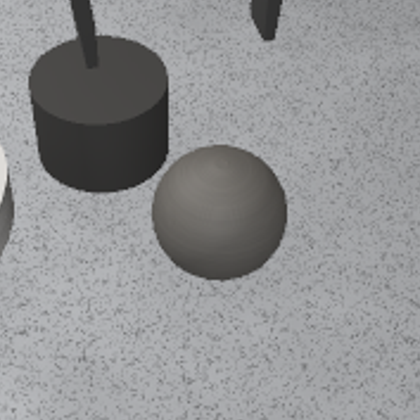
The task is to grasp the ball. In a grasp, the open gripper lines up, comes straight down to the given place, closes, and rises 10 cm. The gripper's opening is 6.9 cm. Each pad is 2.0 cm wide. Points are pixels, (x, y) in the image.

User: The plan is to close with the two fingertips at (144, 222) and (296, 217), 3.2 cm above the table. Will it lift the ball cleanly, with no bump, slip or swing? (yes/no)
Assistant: yes
